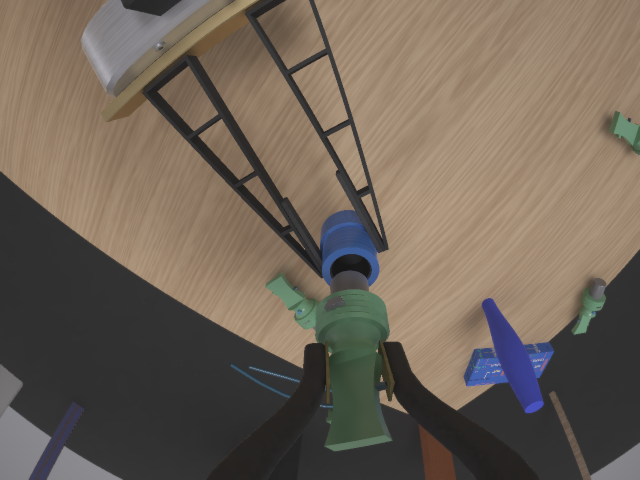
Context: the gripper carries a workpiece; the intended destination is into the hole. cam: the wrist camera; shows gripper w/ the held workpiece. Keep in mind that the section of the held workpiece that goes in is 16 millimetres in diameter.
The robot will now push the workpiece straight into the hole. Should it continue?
No. Tilt the workpiece's rear end 6° closer to the camera, pivoting on its tip. Move the workpiece 1.1 mm right and 1.0 mm closer to the camera. Then guide it straight in.
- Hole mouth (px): (350, 271)
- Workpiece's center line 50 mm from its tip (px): (355, 391)
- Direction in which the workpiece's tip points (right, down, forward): [0.01, -0.62, 0.79]
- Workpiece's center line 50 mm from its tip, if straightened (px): (354, 384)
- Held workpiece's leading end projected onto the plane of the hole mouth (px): (348, 273)
